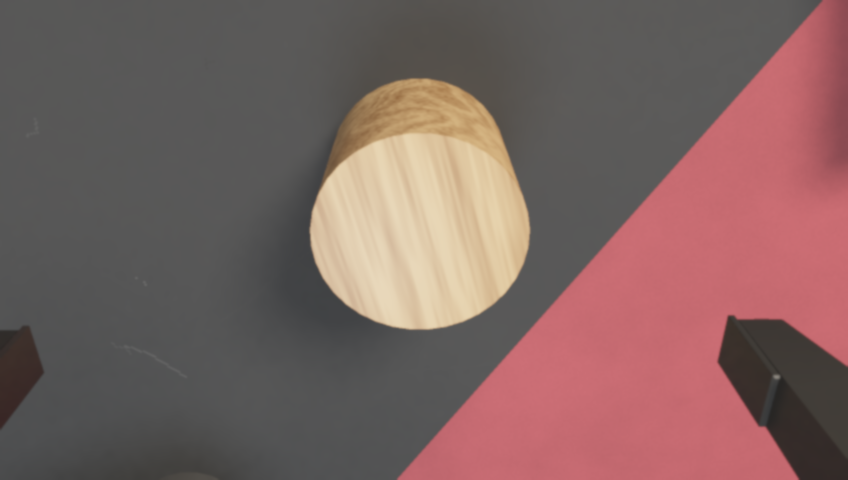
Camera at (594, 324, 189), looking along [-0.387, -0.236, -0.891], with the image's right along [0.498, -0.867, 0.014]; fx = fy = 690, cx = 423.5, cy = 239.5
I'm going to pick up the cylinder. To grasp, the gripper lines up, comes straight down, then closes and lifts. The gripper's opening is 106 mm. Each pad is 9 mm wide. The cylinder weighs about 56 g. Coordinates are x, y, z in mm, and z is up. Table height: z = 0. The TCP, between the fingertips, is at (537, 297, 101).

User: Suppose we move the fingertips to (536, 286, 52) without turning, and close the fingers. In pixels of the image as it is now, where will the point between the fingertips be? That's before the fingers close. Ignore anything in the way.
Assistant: (431, 239)

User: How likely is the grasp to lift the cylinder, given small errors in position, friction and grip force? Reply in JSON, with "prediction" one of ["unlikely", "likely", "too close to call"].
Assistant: {"prediction": "unlikely"}
